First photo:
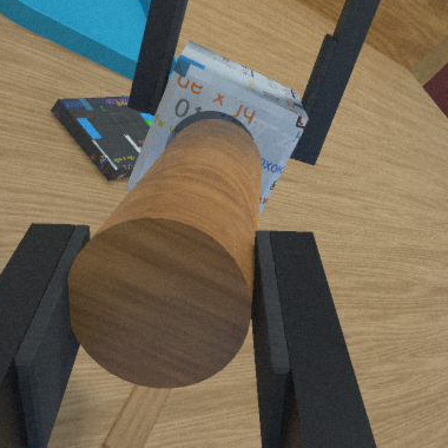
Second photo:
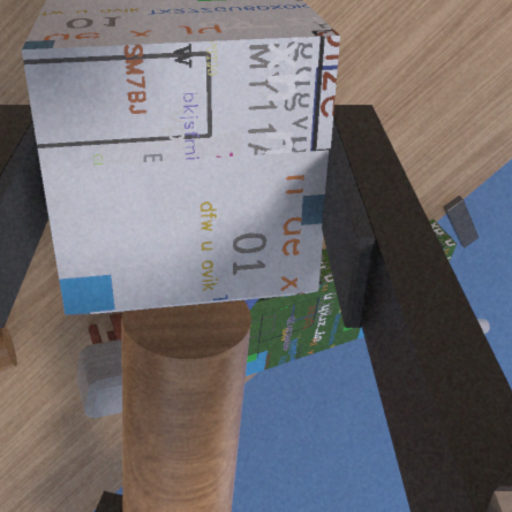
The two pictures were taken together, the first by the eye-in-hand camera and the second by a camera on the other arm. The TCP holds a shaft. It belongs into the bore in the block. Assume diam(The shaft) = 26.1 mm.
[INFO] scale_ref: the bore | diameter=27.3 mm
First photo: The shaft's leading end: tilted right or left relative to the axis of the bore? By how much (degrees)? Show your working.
Leading end at (213, 168)
50 mm back along its center line: (191, 223)
If it were straight, that would be at (203, 242)
The difference has a component of 15.0 px left
At about 5.07 px/mm, that's 15.0 / 5.07 = 3.0 mm
Its back end leans asin(3.0 / 50) = 3° that way, so its leading end points right
=> 3° right
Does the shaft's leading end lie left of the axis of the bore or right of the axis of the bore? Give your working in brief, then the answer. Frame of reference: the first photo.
Leading end at (213, 168), bore at (210, 157)
Gap along the axis ≈ 16.6 mm
Pushed straight in, it lands at (215, 151)
Its miss has a component of 4.2 px right
Scale that way ≈ 3.41 px/mm
Offset = 4.2 / 3.41 = 1.2 mm
=> right
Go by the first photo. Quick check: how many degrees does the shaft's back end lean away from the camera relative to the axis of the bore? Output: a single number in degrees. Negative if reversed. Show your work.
Leading end at (213, 168)
50 mm back along its center line: (191, 223)
If it were straight, that would be at (203, 242)
The difference has a component of 16.6 px closer to the camera
At about 4.67 px/mm, that's 16.6 / 4.67 = 3.6 mm
Its back end leans asin(3.6 / 50) = 4° that way, so its leading end points farther from the camera
=> -4
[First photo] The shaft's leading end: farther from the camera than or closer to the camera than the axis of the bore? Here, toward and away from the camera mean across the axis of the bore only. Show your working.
The first photo: leading end at (213, 168), bore at (210, 157)
The second photo: leading end at (186, 314), bore at (180, 240)
Let g be the gap along the axis, d the offset away from the first photo's camera, and s the offset to the right in the first photo
s ≈ 1.2 mm
In the first photo it looks 2.6 mm out along the axis: 0.28 g + 0.96 d - 0.01 s = 2.6
In the second photo it looks 15.0 mm out along the axis: 0.82 g - 0.55 d + 0.13 s = 15.0
Solving: g = 16.7 mm, d = -2.1 mm
=> closer
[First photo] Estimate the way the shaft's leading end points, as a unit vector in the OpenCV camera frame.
[0.09, -0.38, 0.92]
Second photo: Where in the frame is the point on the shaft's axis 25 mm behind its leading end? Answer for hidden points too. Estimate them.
(182, 405)
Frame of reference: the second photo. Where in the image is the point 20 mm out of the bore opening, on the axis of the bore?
(183, 319)
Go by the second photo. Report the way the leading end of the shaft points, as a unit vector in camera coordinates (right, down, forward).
[0.06, -0.91, -0.42]
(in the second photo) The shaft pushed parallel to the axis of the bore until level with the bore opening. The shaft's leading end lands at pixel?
(184, 247)
